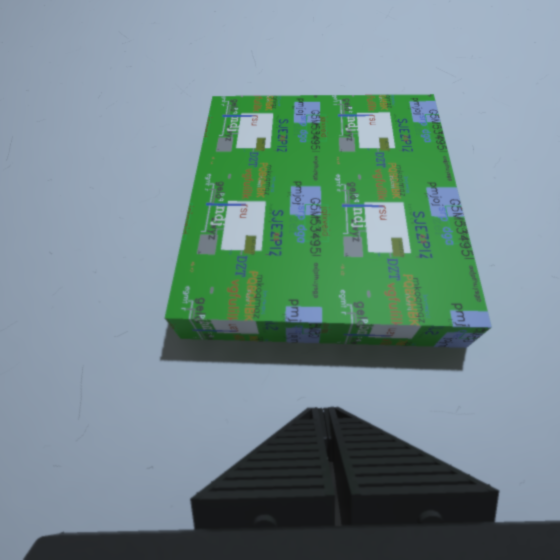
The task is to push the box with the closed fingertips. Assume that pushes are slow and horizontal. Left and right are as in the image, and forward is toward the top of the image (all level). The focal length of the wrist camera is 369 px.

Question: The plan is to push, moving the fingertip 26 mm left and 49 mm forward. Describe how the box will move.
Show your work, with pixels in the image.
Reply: The push goes from [322, 418] to [254, 293].
In the image, it goes mostly up.
The center of mass is at [320, 203]. Projected to the push's height, it's at [320, 211].
The push's line passes left of the center of mass.
Pushing up, left of the center of mass, turns it clockwise.
Answer: It slides, and turns clockwise by about 10° (seen from above).
